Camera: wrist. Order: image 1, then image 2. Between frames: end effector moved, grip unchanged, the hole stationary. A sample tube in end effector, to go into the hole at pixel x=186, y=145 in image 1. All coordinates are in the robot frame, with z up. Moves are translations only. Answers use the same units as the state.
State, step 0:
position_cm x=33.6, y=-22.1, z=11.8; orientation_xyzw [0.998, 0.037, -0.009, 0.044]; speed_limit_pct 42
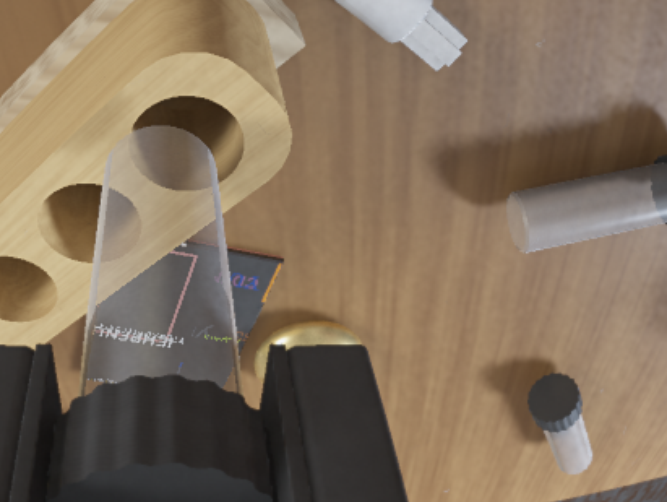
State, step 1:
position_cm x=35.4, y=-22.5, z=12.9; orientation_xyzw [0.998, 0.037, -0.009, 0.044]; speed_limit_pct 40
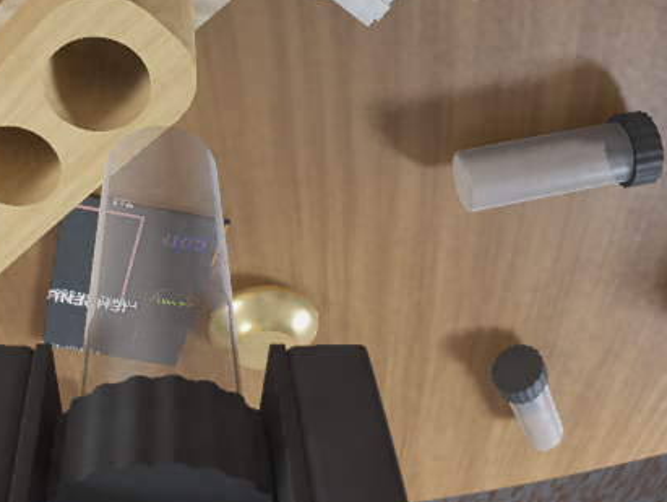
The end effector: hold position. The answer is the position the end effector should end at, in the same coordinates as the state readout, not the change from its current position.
x=35.4, y=-22.5, z=12.9
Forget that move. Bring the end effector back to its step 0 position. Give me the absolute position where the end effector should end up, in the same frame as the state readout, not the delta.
x=33.6, y=-22.1, z=11.8
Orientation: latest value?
[0.998, 0.037, -0.009, 0.044]
